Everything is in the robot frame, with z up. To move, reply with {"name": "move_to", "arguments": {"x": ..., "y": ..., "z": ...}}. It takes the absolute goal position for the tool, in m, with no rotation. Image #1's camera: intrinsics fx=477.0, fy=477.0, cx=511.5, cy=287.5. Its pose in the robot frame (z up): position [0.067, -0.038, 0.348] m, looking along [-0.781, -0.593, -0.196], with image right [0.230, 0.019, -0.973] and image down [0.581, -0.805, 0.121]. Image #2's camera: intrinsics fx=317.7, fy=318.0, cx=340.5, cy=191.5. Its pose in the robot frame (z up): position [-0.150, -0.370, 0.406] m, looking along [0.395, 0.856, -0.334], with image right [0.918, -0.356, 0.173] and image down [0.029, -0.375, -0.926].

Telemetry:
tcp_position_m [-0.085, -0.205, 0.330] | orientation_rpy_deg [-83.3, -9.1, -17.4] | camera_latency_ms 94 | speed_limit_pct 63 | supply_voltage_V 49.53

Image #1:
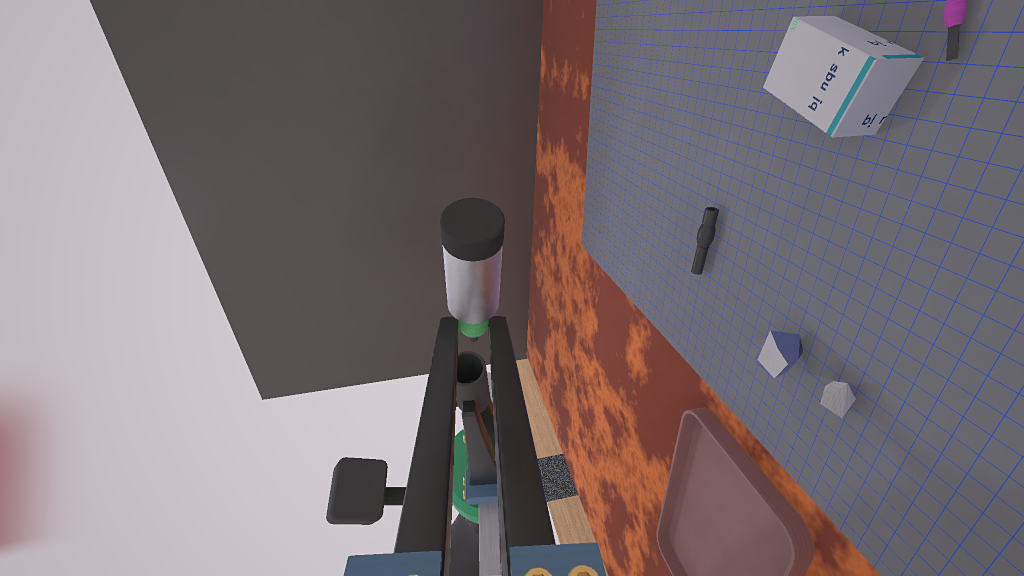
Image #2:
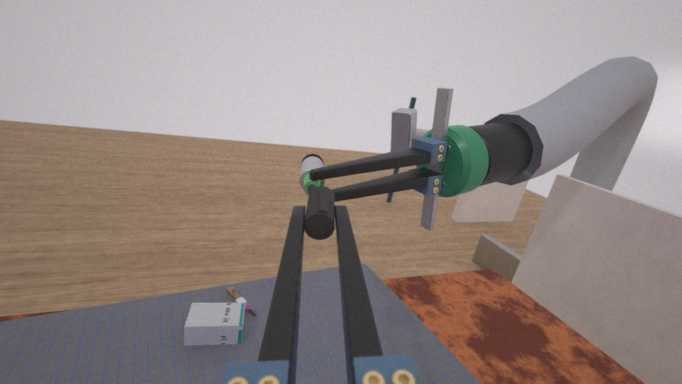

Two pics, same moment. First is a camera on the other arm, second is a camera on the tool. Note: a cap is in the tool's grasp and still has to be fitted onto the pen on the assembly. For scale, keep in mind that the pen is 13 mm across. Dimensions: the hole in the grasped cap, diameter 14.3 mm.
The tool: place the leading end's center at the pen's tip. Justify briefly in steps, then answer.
Now at [-0.085, -0.205, 0.330]
Move by [-0.002, 0.015, -0.004]
x: -0.085 - 0.002 = -0.087
y: -0.205 + 0.015 = -0.190
z: 0.330 - 0.004 = 0.326
=> {"name": "move_to", "arguments": {"x": -0.087, "y": -0.190, "z": 0.326}}
